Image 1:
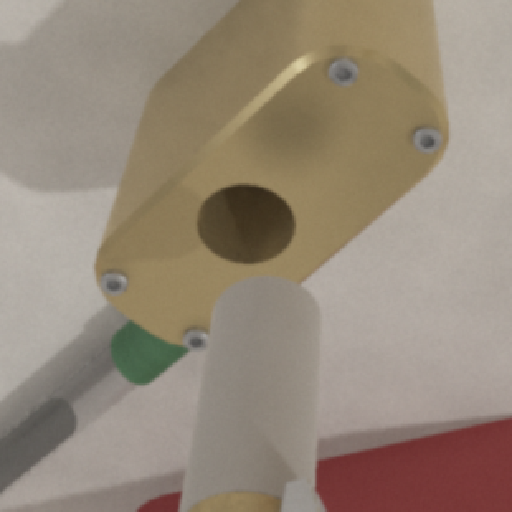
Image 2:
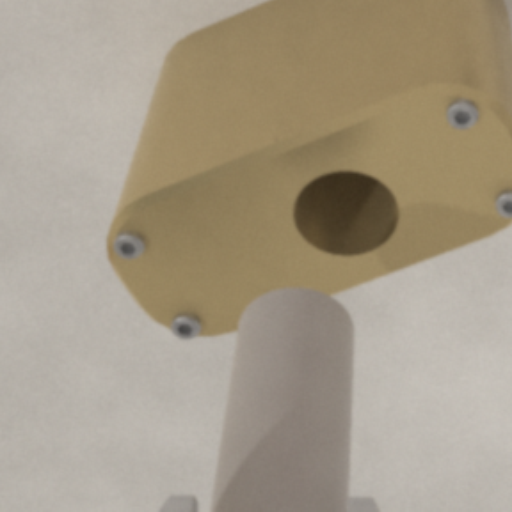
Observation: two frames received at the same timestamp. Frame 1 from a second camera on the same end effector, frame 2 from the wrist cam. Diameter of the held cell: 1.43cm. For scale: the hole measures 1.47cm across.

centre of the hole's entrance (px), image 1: (246, 224)
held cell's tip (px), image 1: (267, 317)
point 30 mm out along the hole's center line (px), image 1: (222, 386)
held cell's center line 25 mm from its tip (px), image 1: (249, 487)
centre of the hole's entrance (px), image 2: (346, 214)
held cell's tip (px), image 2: (296, 330)
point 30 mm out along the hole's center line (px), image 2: (337, 389)
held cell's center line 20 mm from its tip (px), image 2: (283, 473)
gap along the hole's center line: 2.08 cm
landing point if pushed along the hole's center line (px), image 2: (307, 216)
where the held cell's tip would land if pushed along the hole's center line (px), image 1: (278, 212)
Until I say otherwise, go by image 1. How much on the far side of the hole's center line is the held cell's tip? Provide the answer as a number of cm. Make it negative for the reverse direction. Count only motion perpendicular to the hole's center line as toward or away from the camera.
-0.29
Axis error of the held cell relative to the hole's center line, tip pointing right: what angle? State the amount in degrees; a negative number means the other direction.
0
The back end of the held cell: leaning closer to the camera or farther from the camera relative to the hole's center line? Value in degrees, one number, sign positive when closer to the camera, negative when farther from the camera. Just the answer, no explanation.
0
